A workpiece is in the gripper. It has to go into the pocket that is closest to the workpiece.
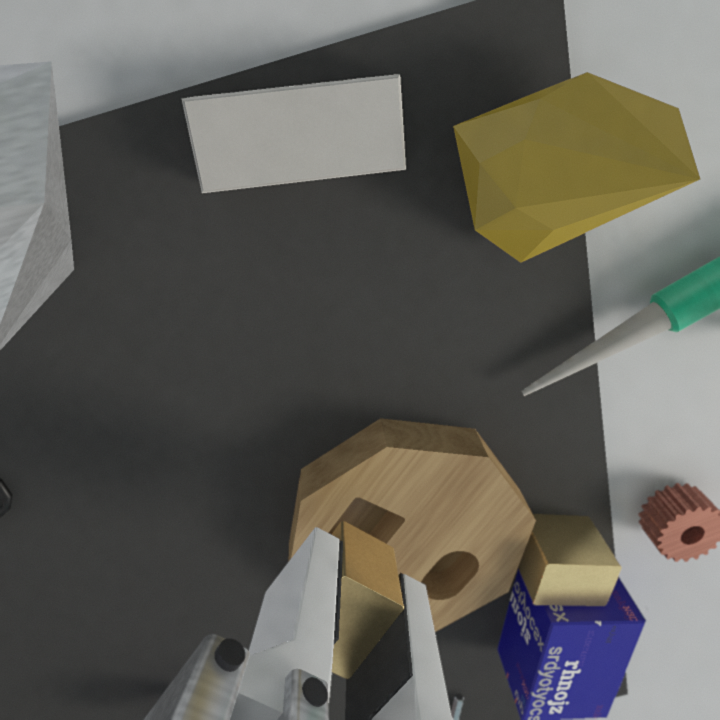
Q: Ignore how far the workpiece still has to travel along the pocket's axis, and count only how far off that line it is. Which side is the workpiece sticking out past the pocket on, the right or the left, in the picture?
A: left
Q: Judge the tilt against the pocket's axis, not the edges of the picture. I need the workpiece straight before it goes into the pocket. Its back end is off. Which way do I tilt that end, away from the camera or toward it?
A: Away from the camera.
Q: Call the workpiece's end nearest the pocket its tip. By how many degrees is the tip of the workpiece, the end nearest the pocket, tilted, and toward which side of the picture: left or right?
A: 1.5° to the right
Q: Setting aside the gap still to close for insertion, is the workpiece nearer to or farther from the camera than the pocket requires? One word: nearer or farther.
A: nearer
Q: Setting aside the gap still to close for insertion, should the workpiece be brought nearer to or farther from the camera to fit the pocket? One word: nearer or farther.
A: farther
